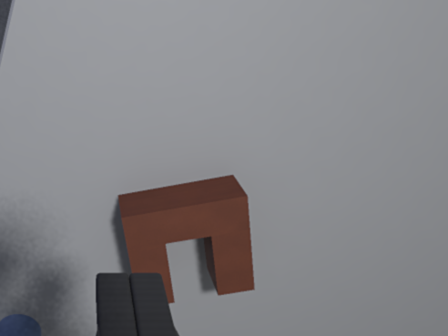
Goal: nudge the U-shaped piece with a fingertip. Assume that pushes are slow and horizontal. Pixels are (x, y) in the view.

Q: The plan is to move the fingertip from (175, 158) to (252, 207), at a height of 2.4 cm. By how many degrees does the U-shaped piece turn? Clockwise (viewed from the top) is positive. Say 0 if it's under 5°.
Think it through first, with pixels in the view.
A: In the view, it goes mostly right.
The center of mass is at (185, 236). Projected to the push's height, it's at (187, 243).
The push's line passes above the center of mass.
Pushing right, above the center of mass, turns it clockwise.
Answer: 17
